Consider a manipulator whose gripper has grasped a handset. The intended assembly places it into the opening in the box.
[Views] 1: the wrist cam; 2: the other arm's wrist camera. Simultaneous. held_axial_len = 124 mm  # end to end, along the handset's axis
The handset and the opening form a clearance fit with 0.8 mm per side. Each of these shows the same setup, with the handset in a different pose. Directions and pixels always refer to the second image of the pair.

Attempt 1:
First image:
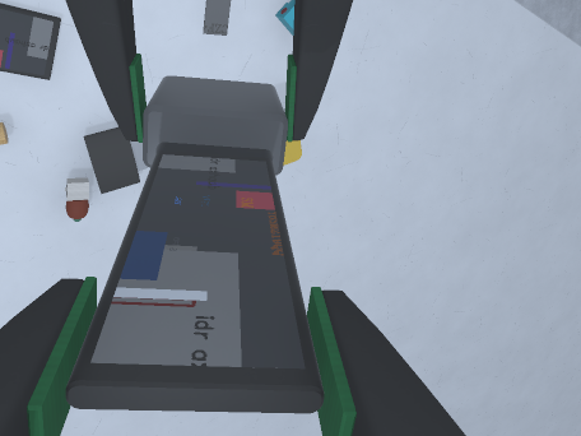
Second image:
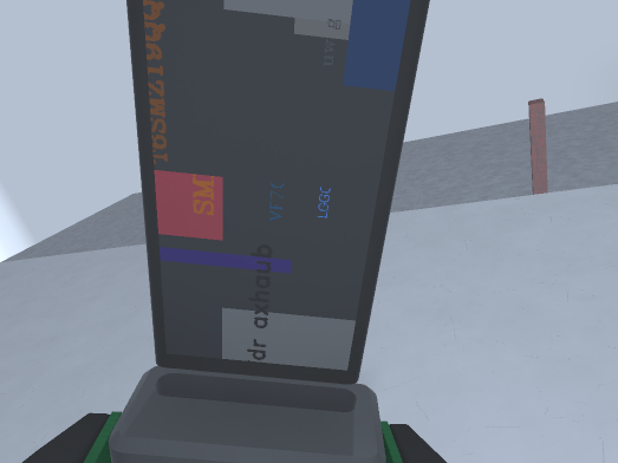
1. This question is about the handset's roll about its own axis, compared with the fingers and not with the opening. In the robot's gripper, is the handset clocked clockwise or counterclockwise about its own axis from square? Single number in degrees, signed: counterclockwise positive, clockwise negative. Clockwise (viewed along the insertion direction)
0.0
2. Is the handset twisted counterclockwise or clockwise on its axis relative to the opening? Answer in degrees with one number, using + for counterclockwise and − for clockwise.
0.0
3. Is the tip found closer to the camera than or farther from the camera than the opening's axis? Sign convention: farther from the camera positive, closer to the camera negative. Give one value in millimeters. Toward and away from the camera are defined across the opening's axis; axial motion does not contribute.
0
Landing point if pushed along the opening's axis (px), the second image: (257, 392)
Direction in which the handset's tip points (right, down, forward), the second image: [-0.10, 0.88, 0.47]

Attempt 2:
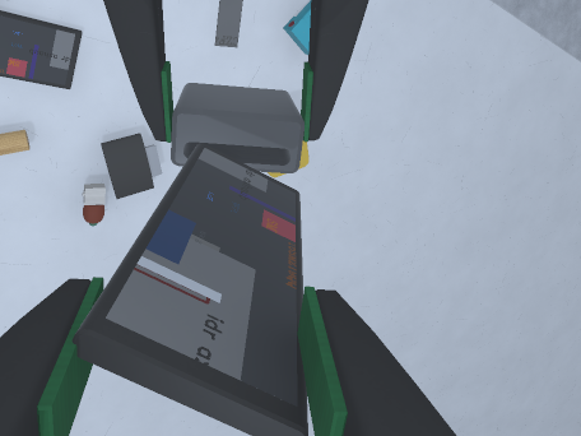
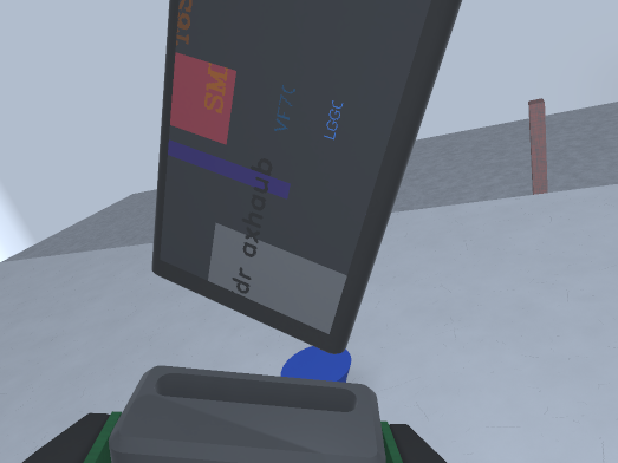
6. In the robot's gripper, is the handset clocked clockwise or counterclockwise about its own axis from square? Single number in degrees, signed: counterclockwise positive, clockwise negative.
-21.6
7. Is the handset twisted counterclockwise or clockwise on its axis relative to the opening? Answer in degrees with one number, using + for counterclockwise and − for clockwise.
-21.6
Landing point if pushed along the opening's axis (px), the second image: (242, 391)
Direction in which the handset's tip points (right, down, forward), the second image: [-0.23, 0.85, 0.47]

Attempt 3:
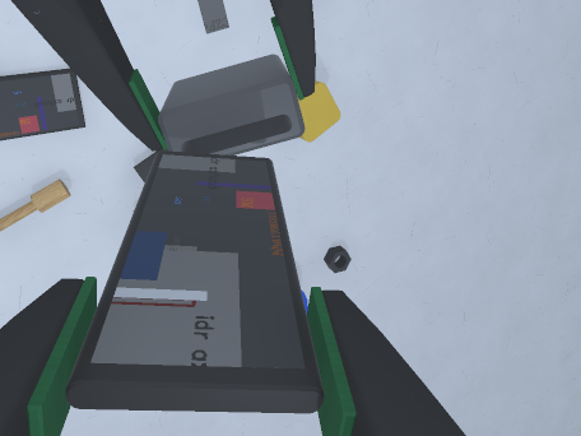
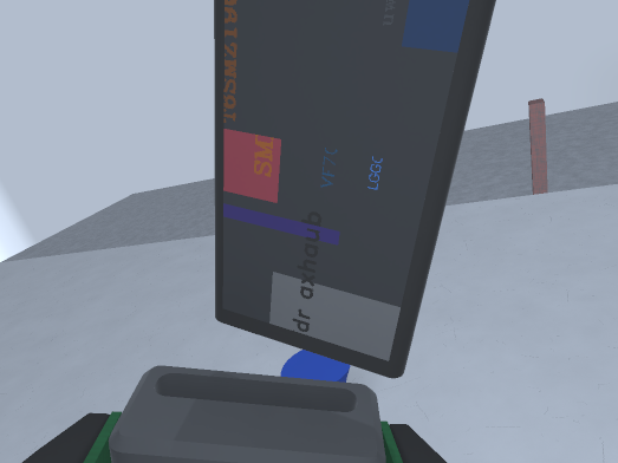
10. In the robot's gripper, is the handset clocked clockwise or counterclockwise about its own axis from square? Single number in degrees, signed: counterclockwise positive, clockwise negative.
0.0
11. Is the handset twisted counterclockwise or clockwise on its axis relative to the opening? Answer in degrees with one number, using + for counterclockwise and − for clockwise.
-20.8
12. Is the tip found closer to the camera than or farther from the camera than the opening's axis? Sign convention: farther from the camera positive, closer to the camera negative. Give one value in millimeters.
3
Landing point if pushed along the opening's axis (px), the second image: (300, 387)
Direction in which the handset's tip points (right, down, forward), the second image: [-0.10, 0.88, 0.47]

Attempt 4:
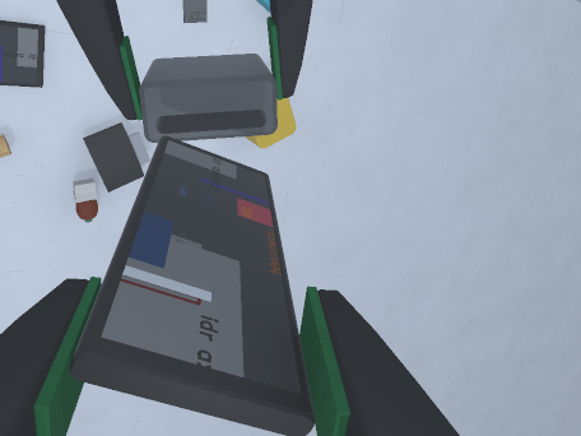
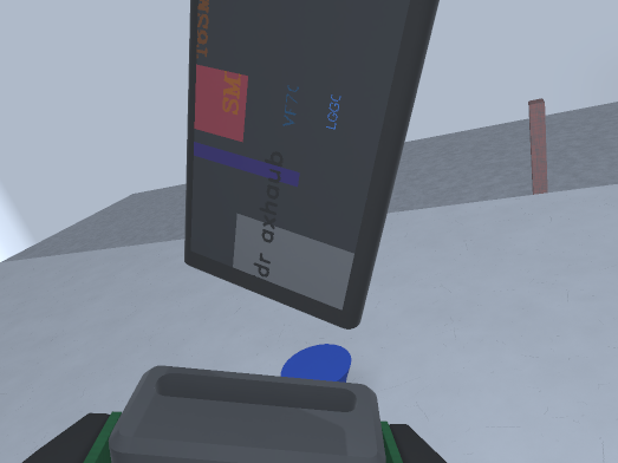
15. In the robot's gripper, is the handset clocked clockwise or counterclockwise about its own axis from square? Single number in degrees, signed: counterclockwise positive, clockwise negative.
-17.9
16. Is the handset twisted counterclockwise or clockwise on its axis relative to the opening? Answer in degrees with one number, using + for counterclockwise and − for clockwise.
-25.4
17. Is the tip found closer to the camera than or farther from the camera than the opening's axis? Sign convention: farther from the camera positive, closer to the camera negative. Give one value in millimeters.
10
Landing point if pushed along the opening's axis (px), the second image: (262, 366)
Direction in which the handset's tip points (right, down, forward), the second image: [-0.16, 0.87, 0.47]

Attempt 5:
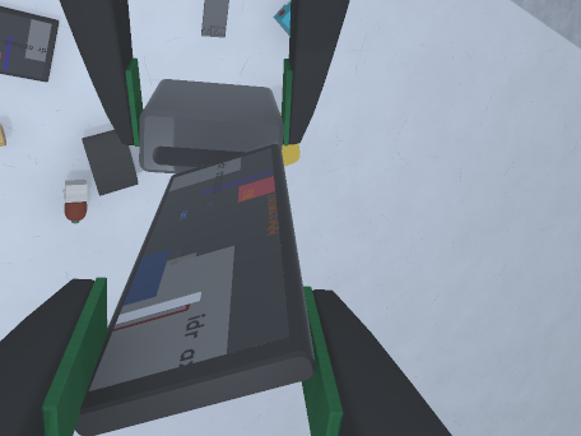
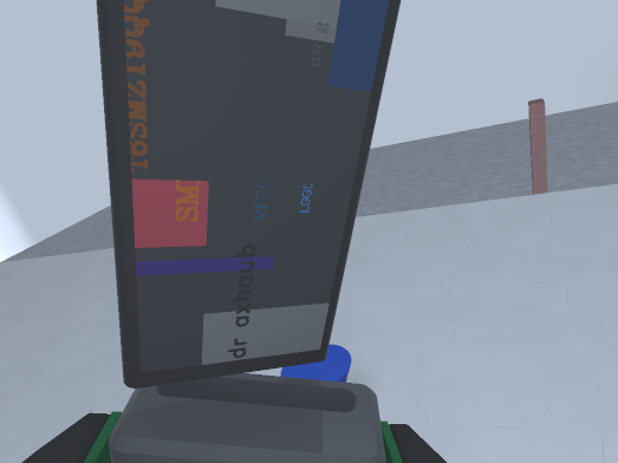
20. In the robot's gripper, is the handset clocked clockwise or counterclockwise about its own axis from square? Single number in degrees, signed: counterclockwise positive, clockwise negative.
23.4
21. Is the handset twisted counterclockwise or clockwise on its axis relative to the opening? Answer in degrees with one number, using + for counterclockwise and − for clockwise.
23.4
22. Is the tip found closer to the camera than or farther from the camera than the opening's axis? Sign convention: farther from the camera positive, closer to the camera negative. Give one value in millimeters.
1
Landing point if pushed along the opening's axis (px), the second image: (232, 390)
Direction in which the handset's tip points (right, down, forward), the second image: [-0.15, 0.86, 0.49]
